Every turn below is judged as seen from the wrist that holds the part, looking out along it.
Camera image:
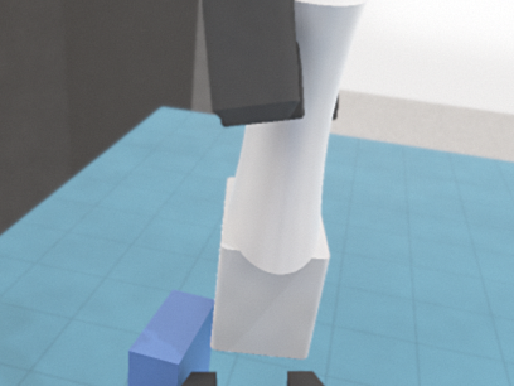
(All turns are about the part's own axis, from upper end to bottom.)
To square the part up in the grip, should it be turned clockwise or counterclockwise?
clockwise
